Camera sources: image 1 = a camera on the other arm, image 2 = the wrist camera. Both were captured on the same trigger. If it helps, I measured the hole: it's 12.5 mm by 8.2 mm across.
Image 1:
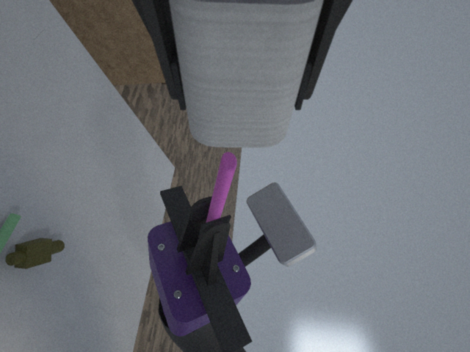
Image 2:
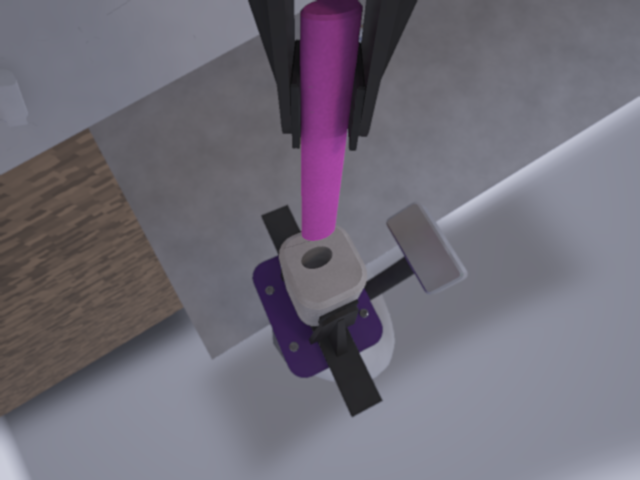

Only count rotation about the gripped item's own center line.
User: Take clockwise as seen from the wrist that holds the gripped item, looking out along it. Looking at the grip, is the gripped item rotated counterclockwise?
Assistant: yes

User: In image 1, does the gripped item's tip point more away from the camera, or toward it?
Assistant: toward
